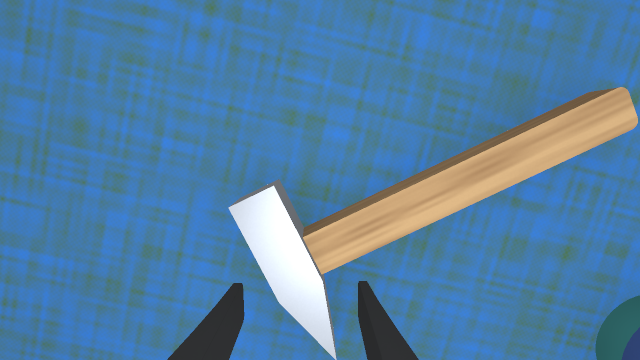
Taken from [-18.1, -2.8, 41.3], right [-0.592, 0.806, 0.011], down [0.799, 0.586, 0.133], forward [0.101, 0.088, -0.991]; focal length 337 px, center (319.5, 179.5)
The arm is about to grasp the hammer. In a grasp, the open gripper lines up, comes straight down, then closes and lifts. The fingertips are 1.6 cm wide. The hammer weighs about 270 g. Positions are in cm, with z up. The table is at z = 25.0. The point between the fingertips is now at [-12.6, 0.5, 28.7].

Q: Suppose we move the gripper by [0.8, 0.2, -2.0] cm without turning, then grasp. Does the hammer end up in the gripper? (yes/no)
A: yes
